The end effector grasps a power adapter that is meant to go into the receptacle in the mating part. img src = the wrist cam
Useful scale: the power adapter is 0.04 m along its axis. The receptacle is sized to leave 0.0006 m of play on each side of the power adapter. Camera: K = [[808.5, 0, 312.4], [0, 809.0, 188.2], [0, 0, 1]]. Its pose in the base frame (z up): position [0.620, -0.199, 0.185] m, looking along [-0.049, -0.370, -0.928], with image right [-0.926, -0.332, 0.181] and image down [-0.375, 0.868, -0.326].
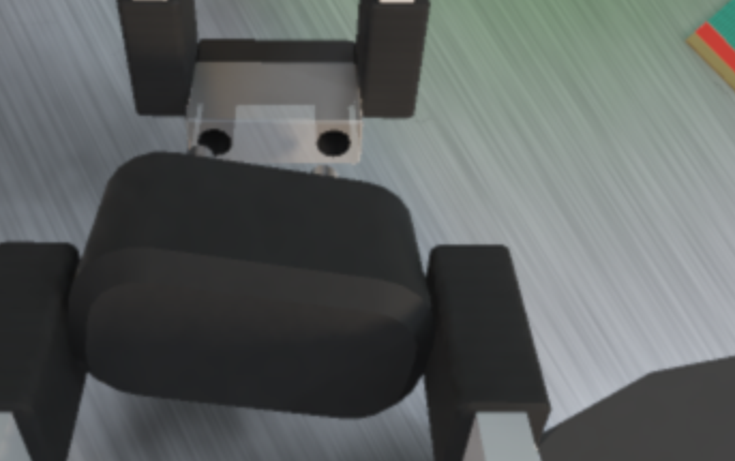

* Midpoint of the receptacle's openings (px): [274, 143]
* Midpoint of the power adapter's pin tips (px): [261, 165]
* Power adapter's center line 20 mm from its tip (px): [257, 245]
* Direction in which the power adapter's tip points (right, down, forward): [-0.03, -0.55, 0.84]
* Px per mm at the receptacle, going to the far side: 4.9
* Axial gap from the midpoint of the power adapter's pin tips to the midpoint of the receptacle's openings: 7 mm
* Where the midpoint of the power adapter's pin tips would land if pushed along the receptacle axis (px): [263, 135]

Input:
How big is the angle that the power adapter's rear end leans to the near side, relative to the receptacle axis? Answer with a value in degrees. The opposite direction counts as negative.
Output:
9.0

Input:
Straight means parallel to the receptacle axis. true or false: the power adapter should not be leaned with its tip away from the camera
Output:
true

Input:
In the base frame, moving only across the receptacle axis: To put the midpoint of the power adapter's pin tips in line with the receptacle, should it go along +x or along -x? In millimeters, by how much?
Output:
2 mm -x

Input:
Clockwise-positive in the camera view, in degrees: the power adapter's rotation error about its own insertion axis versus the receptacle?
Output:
10.2°

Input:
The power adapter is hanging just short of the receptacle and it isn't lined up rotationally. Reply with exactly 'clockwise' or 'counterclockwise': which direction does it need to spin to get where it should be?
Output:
counterclockwise

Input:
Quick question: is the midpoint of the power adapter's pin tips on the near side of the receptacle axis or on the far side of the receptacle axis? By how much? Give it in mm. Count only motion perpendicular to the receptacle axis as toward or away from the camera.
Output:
1 mm to the near side

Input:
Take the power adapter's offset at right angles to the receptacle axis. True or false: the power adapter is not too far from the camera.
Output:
True

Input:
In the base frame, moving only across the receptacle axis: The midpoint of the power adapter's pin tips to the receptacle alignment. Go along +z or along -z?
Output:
-z

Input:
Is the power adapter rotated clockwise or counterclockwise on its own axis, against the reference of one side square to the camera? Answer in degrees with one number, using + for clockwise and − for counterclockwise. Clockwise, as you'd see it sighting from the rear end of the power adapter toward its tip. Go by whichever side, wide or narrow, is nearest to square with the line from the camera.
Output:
6.7

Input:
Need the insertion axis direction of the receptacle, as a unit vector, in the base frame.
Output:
[0.22, -0.85, -0.47]

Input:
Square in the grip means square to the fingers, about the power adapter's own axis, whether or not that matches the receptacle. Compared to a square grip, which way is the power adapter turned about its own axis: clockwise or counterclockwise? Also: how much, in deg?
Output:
10.1° clockwise

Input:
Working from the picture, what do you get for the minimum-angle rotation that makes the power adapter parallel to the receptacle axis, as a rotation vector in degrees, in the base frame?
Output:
[-9, -3, 1]
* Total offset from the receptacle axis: 2 mm
